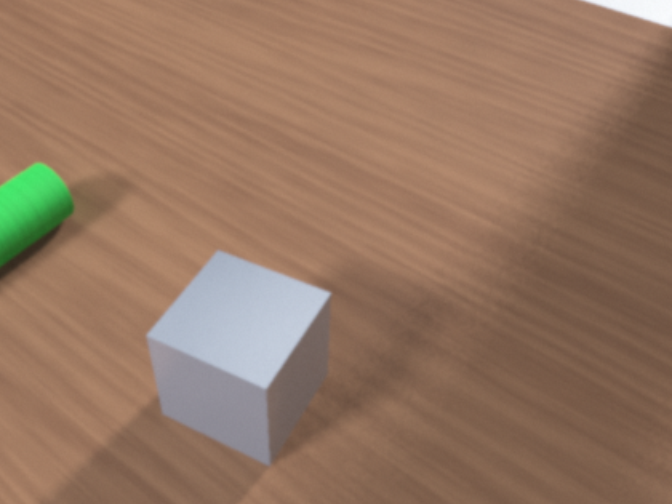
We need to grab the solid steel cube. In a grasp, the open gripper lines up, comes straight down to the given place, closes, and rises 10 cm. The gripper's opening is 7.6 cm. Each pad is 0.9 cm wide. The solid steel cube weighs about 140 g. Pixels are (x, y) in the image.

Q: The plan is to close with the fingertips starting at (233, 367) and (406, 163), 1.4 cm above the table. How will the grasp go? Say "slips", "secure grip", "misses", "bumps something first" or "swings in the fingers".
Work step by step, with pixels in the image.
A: Way in: a finger hits the solid steel cube at (209, 319).
Answer: bumps something first
